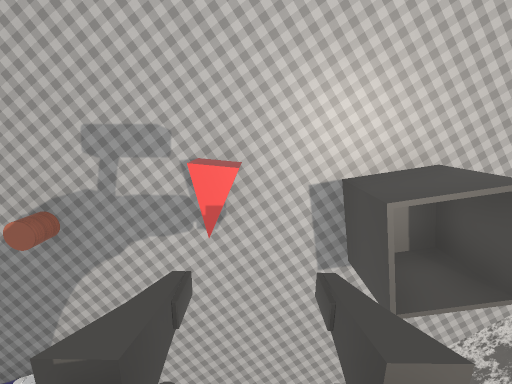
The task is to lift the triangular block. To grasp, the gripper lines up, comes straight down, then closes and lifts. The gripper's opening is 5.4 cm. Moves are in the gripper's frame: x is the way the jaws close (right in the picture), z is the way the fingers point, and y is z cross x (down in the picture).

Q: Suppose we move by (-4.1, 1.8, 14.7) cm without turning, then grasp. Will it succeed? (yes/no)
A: yes

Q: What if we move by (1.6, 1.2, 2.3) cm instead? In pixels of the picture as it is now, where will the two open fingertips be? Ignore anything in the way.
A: (234, 277) and (334, 278)

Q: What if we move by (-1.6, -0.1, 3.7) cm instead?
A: (180, 243) and (273, 244)

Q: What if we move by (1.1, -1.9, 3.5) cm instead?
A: (226, 214) and (323, 216)
